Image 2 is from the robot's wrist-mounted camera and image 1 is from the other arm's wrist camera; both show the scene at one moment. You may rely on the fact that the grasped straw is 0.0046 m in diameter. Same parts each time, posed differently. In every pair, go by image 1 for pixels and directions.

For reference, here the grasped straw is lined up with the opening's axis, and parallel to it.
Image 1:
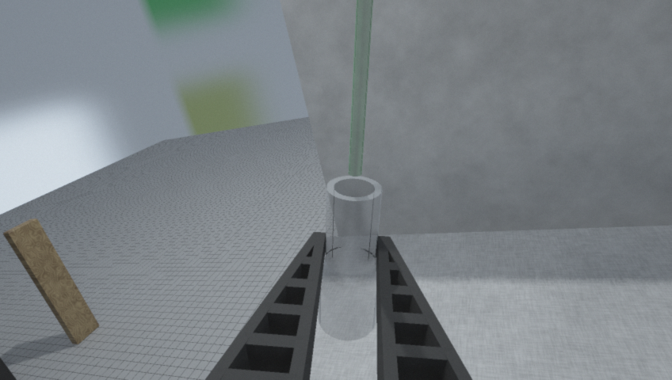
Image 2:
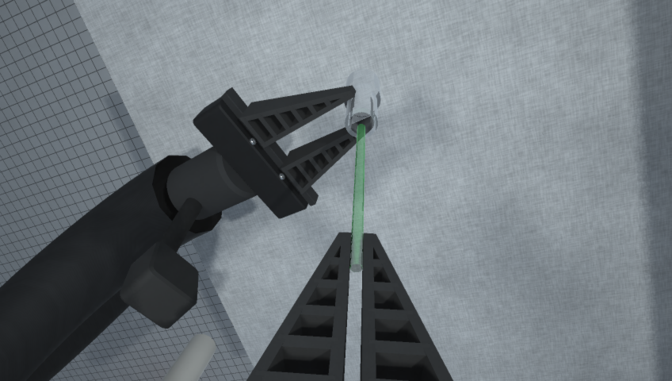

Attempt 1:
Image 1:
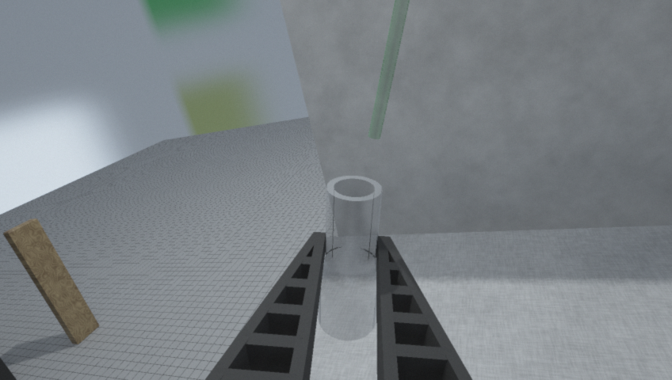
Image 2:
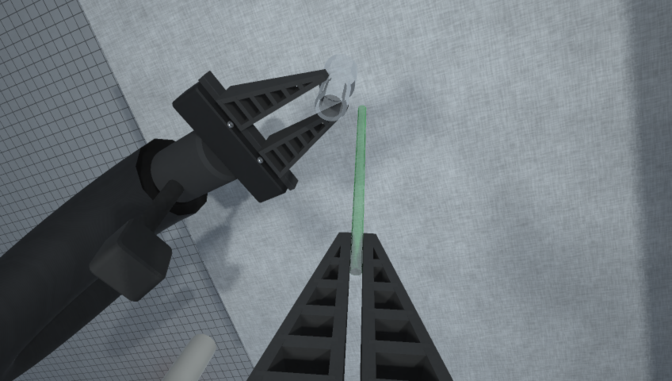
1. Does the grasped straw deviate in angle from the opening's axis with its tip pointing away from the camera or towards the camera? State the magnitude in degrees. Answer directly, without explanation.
Away, 2°
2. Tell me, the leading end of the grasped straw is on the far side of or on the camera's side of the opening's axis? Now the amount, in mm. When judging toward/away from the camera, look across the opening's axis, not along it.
Far side, 18.9 mm

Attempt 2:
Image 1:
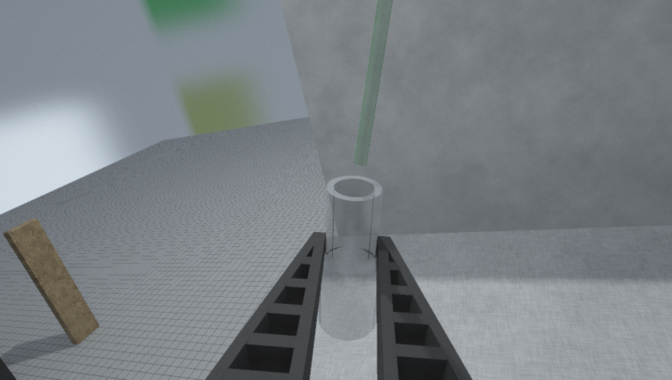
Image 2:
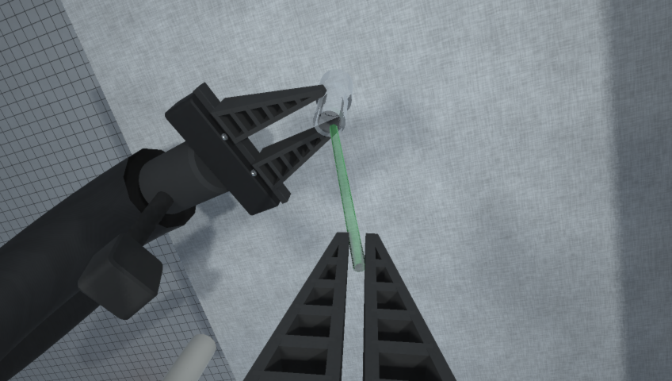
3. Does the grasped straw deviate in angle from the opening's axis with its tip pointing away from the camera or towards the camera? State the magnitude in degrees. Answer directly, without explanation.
Towards, 8°
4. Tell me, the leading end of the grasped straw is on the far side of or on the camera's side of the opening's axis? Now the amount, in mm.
Far side, 2.6 mm

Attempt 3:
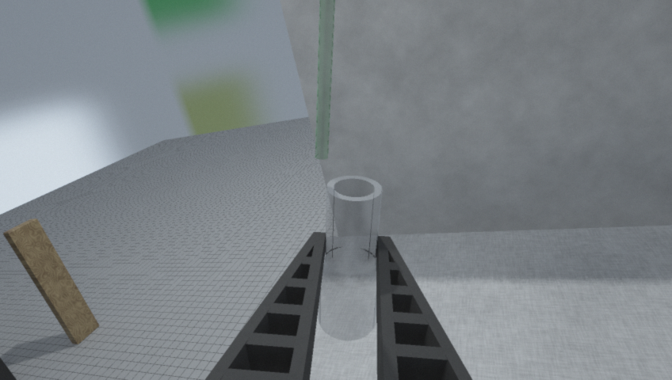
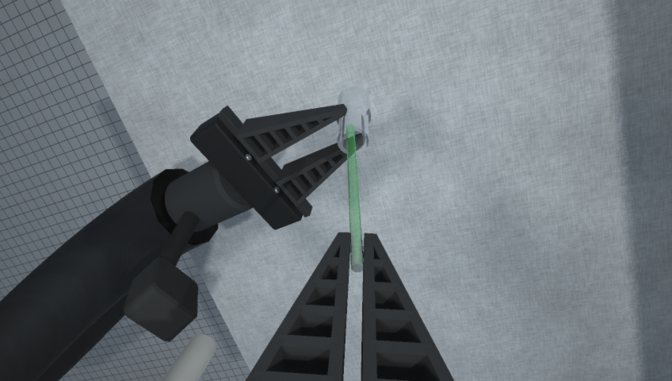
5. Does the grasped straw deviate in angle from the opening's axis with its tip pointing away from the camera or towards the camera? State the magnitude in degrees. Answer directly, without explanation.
Towards, 2°
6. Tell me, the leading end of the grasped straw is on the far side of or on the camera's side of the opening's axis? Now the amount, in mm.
Far side, 6.4 mm

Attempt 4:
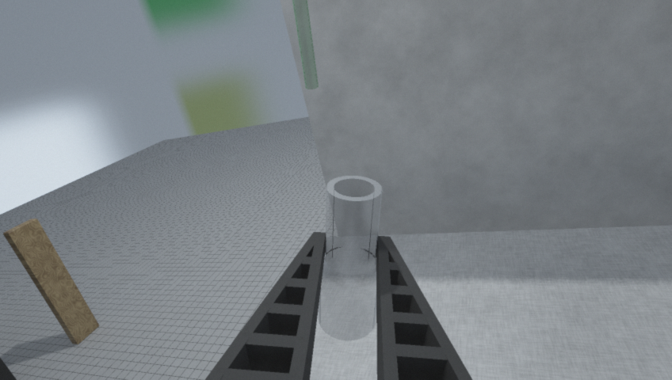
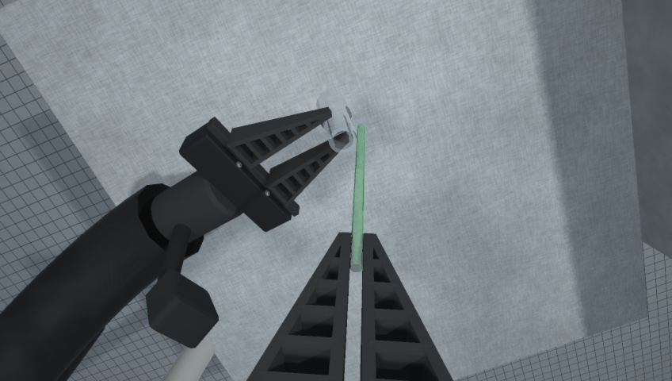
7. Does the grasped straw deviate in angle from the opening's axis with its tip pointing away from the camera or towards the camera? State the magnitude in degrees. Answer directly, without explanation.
Away, 10°
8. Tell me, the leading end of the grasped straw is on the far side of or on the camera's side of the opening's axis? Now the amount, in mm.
Far side, 18.8 mm
